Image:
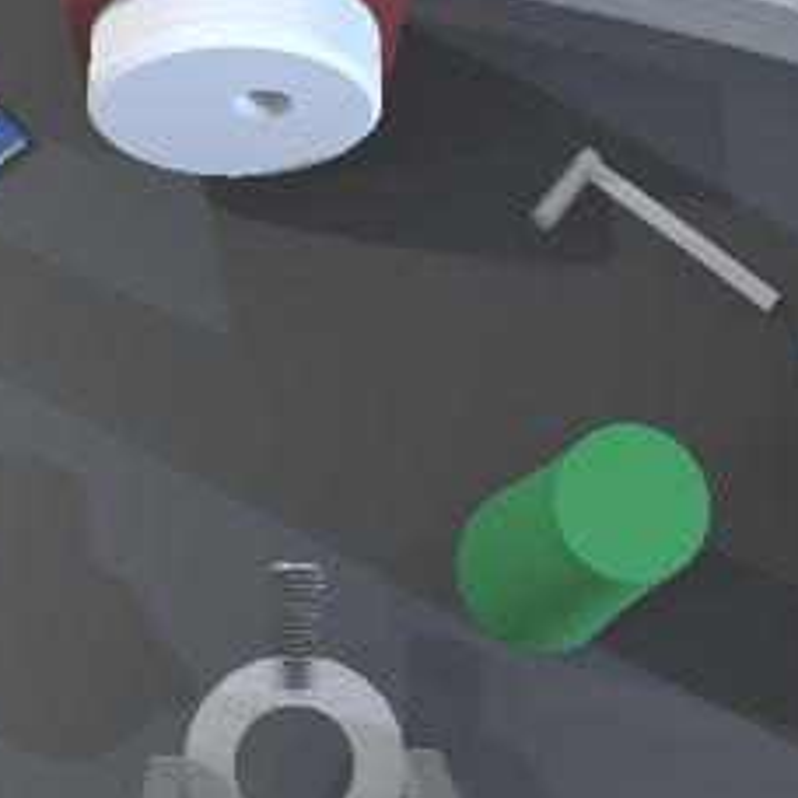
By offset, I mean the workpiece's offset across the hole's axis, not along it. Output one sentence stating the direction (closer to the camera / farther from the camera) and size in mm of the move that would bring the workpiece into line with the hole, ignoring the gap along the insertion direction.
Move it 8.2 mm closer to the camera.
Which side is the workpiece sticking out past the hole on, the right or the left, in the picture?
right
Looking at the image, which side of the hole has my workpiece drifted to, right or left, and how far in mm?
Right, 4.3 mm
